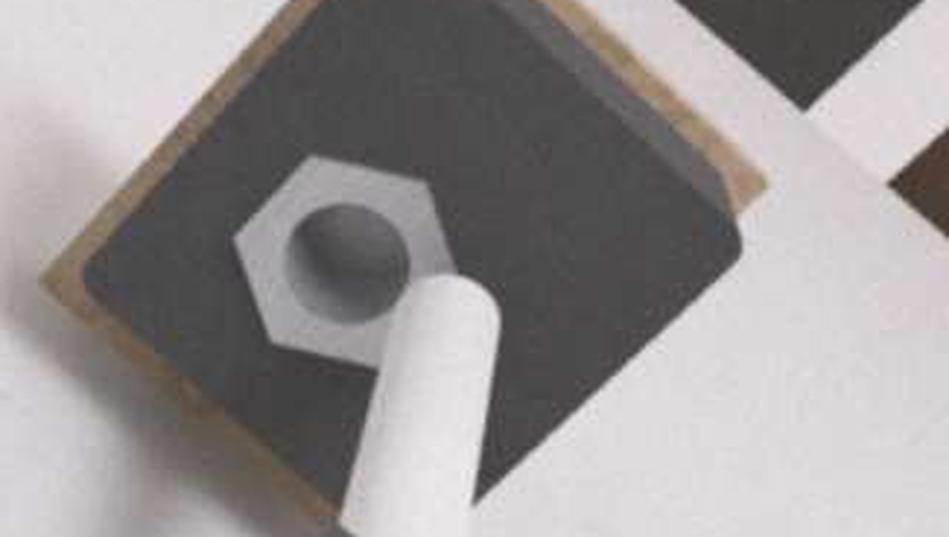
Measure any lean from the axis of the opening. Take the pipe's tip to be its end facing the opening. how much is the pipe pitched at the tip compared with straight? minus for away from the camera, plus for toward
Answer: +11°

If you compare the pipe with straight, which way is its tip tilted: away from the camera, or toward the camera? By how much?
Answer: Toward the camera, 11 degrees

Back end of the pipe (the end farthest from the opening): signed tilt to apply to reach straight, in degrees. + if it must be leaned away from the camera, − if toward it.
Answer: -11°

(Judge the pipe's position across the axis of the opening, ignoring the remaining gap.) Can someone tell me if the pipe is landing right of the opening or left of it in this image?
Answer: It's landing right of it.

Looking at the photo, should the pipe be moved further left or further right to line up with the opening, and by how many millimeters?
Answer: Further left, 11.4 mm

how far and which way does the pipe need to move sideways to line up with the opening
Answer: 11.4 mm left
